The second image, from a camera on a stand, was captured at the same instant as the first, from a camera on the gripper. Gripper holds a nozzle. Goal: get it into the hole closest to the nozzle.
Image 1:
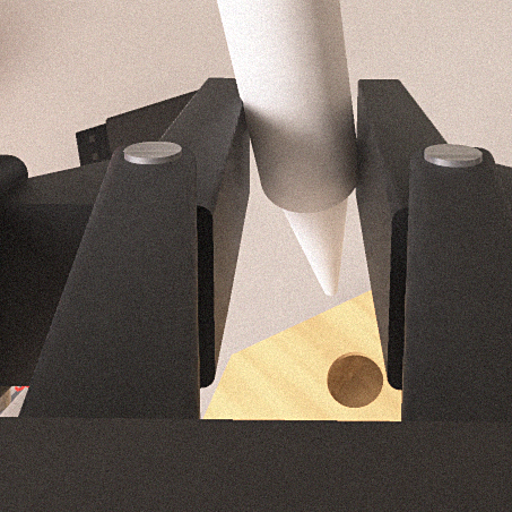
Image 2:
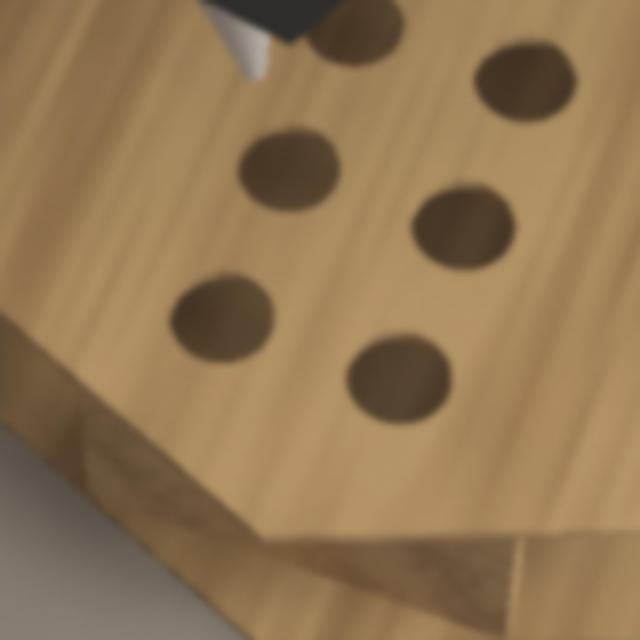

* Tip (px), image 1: x=330, y=289
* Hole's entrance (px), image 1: x=354, y=379
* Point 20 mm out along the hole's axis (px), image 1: x=345, y=335
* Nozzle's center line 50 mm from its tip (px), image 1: x=284, y=30
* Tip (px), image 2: x=254, y=71
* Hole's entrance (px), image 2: x=222, y=317
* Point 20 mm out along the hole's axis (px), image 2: x=221, y=216
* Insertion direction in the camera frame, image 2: [0.06, 0.53, 0.85]
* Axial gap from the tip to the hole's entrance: 44.1 mm
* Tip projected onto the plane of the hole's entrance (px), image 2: x=253, y=306
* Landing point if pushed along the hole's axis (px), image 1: x=355, y=397
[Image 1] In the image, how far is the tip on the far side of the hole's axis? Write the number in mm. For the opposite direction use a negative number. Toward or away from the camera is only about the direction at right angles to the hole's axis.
-3.4
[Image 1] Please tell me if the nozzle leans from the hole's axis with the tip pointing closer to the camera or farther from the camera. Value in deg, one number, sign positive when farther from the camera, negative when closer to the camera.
-7
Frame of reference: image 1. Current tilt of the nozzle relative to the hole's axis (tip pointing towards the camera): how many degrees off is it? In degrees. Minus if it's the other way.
7
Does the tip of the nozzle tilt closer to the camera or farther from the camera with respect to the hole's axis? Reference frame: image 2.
Farther
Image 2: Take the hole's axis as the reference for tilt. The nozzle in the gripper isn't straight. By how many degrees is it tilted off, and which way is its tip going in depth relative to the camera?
3°, tip away from the camera
